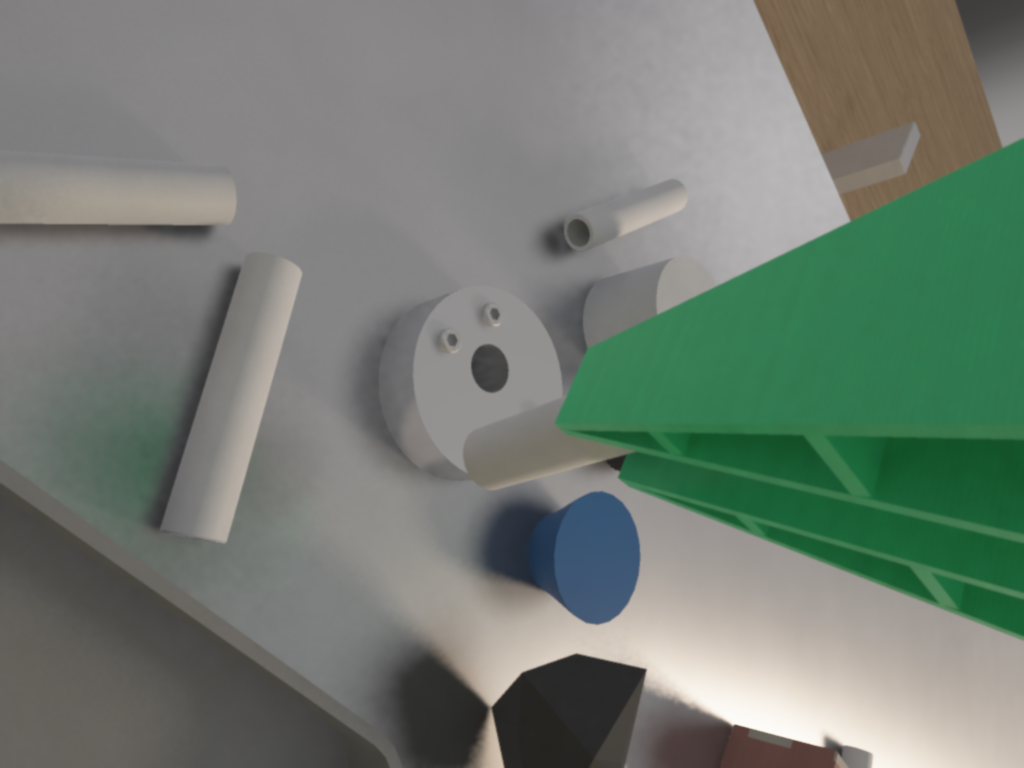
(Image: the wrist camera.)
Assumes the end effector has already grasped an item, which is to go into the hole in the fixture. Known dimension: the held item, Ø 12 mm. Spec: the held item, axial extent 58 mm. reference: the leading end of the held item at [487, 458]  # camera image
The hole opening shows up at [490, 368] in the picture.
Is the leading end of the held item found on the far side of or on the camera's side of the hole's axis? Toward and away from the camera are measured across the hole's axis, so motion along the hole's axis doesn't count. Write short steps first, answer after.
Leading end at [487, 458], hole at [490, 368]
Gap along the axis ≈ 31.0 mm
Pushed straight in, it lands at [397, 463]
Its miss has a component of 104.4 px towards the camera
Scale that way ≈ 3.39 px/mm
Offset = 104.4 / 3.39 = 30.8 mm
So: Camera's side
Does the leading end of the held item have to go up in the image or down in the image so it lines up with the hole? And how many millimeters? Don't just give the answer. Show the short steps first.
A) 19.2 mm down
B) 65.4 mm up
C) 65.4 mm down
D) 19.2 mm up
Leading end at [487, 458], hole at [490, 368]
Gap along the axis ≈ 31.0 mm
Pushed straight in, it lands at [397, 463]
Its miss has a component of 81.3 px down in the image
Scale that way ≈ 4.23 px/mm
Offset = 81.3 / 4.23 = 19.2 mm
So: D
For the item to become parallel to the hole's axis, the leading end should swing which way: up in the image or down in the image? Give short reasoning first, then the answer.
Leading end at [487, 458]
10 mm back along its center line: [523, 446]
If it were straight, that would be at [523, 456]
The difference has a component of 9.2 px up in the image
At about 5.6 px/mm, that's 9.2 / 5.6 = 1.6 mm
Its rear end leans asin(1.6 / 10) = 9° that way, so its leading end points down in the image
So: Up
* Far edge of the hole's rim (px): [508, 366]
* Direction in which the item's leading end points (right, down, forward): [-0.67, 0.28, 0.69]
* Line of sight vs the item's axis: 42°
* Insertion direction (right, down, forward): [-0.67, 0.11, 0.73]
